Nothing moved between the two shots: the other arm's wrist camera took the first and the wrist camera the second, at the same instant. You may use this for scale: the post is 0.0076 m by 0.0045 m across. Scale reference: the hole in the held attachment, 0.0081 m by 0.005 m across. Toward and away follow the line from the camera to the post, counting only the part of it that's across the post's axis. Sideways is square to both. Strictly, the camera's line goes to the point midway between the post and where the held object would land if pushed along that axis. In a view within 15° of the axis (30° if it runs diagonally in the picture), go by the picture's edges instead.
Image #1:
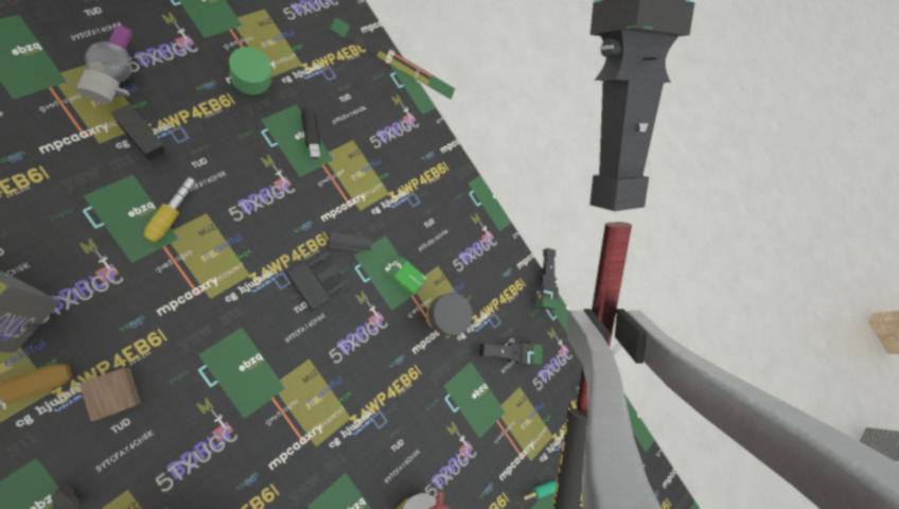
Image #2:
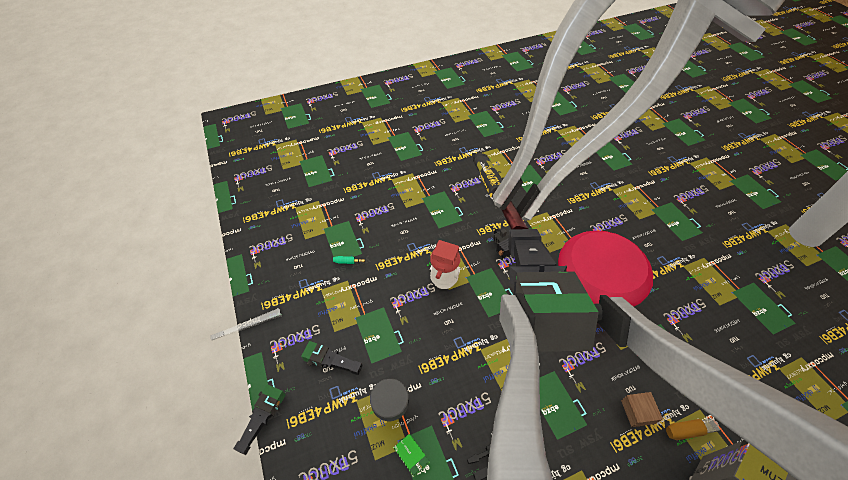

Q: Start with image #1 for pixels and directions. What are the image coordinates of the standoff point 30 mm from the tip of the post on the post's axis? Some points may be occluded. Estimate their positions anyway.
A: [638, 109]
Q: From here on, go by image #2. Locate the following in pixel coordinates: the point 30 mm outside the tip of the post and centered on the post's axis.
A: [536, 258]
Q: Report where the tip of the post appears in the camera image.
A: [521, 231]
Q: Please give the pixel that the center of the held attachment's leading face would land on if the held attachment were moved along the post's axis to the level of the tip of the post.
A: [520, 234]
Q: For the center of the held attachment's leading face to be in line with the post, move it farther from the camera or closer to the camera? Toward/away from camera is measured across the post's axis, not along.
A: Closer
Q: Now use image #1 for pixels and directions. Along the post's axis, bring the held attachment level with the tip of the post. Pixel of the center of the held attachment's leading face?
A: [614, 222]
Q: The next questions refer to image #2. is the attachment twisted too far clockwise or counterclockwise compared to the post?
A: counterclockwise
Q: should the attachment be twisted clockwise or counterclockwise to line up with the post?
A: clockwise
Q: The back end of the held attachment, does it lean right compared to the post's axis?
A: No
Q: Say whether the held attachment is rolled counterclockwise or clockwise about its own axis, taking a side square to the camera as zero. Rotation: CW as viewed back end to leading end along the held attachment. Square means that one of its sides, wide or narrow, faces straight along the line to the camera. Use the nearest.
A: Clockwise
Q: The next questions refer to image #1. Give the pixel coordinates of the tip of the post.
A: [618, 224]
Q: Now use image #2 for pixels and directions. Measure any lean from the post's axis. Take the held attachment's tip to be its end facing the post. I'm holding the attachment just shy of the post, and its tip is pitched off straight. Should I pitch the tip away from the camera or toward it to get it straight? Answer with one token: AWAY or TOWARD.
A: AWAY
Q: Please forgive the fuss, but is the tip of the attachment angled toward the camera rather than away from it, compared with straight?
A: Yes
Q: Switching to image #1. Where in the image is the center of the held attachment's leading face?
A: [616, 206]
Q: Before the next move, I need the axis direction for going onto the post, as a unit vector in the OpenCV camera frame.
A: [-0.03, 0.93, 0.36]
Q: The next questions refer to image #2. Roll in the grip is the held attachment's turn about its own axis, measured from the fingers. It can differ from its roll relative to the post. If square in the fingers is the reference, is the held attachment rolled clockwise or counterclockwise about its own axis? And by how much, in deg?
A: Counterclockwise, 4°
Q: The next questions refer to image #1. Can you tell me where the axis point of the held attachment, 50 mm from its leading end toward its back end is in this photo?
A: [643, 1]
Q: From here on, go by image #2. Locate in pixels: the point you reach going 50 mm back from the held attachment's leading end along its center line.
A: [549, 301]
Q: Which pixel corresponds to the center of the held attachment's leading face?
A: [522, 238]
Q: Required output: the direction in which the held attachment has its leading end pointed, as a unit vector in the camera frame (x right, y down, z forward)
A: [0.03, -0.41, 0.91]
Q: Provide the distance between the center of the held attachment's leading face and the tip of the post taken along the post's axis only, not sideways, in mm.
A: 5 mm
